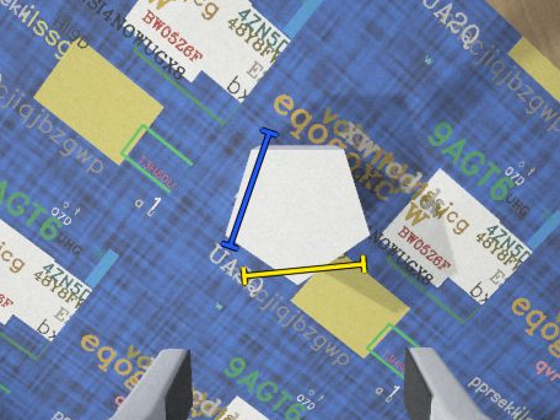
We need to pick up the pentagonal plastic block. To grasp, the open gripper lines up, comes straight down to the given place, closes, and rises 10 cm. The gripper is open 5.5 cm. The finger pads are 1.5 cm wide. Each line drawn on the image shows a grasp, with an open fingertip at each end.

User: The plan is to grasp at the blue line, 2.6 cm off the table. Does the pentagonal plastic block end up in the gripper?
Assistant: Yes
